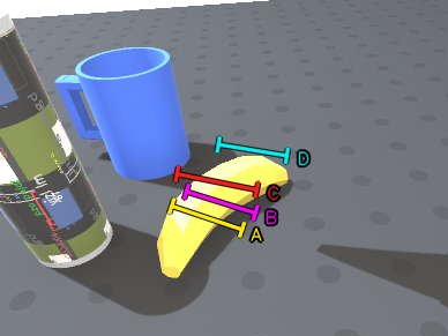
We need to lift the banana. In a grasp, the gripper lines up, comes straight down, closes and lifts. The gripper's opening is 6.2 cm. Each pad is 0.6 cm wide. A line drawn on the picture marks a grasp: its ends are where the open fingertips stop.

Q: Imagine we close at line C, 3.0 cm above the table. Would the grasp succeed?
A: No
